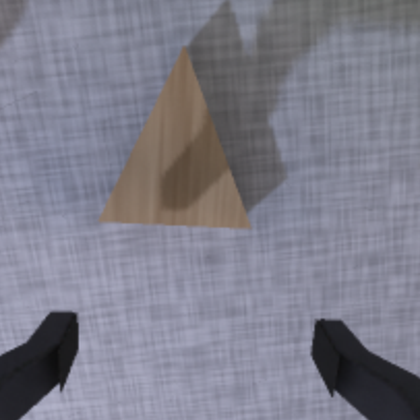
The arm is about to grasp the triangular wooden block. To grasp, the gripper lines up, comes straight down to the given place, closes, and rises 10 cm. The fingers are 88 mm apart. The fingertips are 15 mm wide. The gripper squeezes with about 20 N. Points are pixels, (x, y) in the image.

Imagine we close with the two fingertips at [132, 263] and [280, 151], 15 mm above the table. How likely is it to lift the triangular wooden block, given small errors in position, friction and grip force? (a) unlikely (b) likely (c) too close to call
c
